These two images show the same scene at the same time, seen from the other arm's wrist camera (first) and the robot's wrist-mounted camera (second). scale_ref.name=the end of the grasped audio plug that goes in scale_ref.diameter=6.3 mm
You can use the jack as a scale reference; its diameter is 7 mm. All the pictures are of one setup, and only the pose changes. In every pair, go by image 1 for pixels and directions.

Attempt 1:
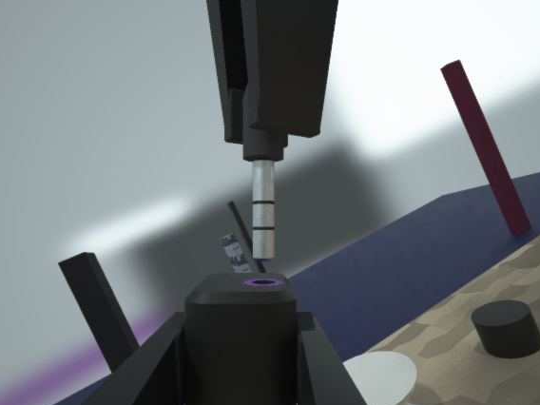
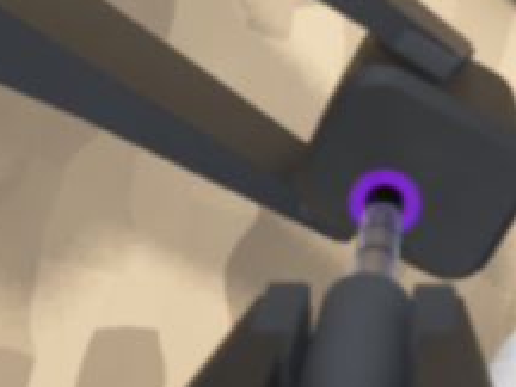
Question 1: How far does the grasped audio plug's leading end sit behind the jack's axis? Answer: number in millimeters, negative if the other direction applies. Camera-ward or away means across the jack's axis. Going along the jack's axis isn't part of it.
0
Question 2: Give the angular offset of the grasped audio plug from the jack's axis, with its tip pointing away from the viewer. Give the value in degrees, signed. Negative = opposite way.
0
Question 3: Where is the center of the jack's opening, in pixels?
(263, 282)

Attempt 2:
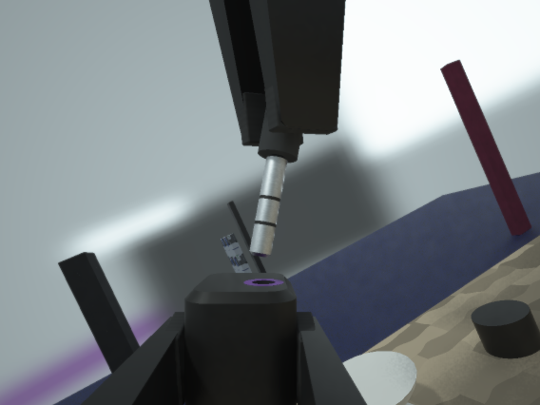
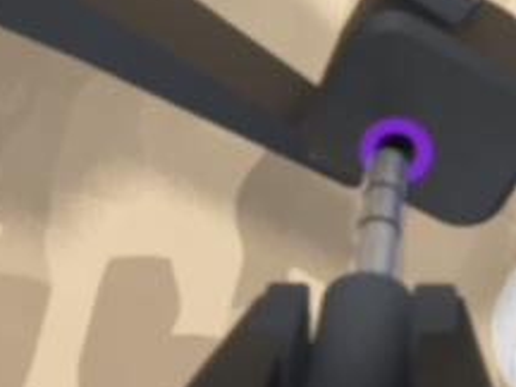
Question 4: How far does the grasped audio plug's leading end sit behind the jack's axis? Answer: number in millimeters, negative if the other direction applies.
-2
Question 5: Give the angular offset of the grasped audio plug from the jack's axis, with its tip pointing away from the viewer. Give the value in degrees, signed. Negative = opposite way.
-4
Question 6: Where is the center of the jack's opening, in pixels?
(263, 282)

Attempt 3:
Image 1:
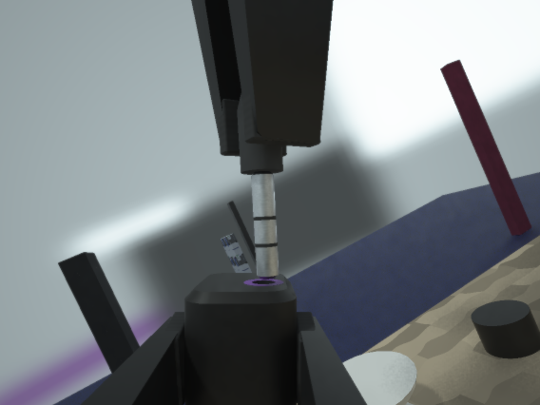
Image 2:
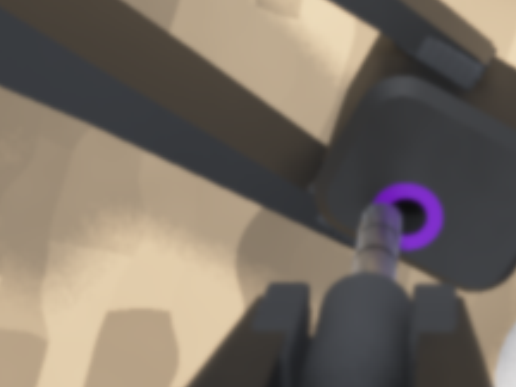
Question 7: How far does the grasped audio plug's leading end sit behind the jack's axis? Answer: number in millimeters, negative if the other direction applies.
-4
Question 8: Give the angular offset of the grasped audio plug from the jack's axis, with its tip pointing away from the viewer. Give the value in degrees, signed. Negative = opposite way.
2
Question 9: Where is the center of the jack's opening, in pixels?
(263, 282)

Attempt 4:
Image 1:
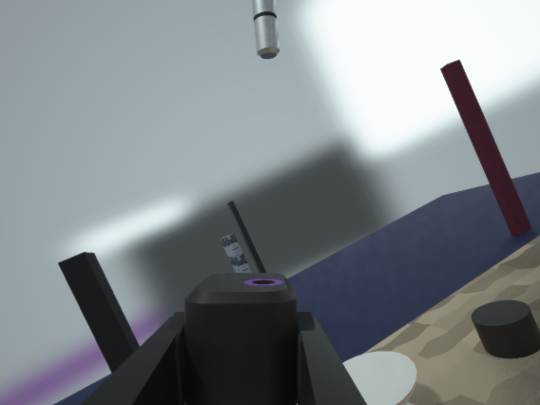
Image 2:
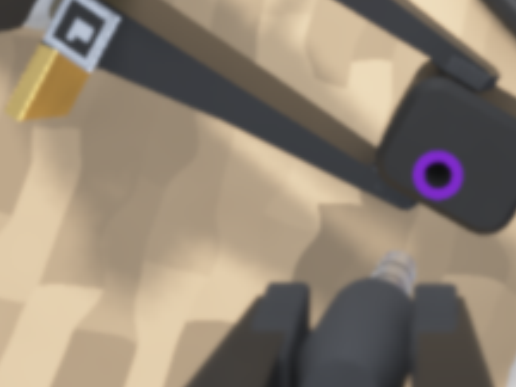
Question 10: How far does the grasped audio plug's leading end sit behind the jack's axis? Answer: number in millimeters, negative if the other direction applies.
-5
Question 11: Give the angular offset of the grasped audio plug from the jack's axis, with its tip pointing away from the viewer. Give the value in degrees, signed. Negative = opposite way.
5
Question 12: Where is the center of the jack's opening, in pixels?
(263, 282)
